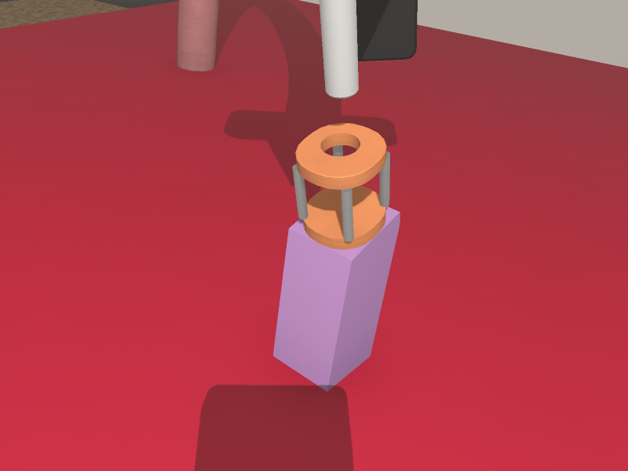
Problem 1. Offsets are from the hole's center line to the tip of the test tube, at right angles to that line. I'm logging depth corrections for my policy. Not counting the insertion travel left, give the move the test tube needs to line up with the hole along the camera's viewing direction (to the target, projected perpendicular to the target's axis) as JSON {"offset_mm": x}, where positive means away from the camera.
{"offset_mm": -3.4}
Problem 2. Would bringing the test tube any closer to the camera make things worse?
No
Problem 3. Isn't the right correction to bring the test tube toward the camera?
Yes
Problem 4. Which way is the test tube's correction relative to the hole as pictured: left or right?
Left
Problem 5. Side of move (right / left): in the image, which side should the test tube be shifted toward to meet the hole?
Left
